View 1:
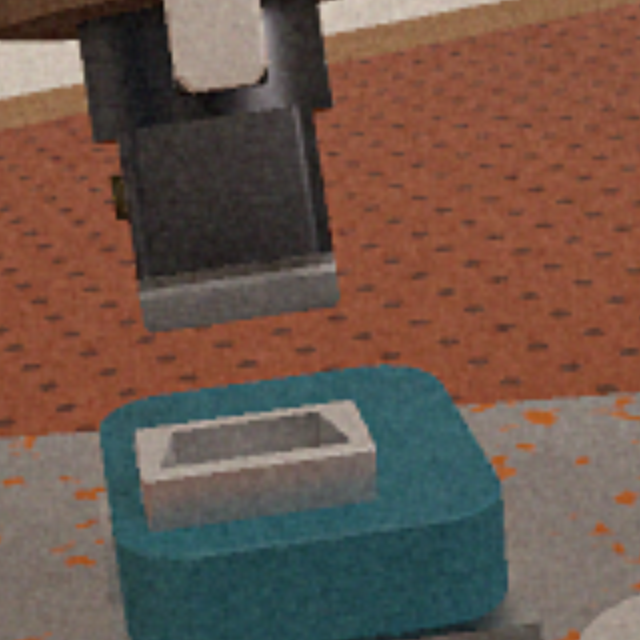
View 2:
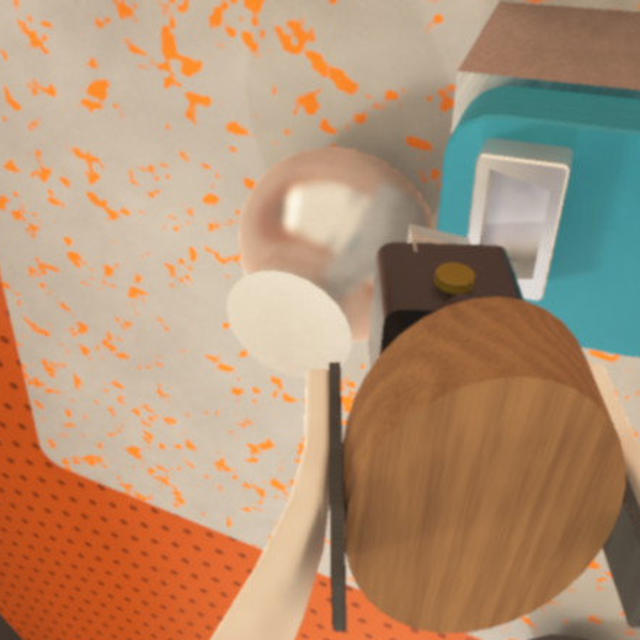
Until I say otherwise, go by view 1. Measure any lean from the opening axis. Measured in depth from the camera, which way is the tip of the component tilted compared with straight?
Toward the camera

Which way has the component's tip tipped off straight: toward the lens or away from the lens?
Toward the lens, by 20.0°.

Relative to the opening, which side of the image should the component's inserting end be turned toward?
Left

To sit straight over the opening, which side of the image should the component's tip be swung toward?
Left

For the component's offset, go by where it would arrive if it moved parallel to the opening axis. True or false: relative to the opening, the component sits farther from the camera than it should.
False

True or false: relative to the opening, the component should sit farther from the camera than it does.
True
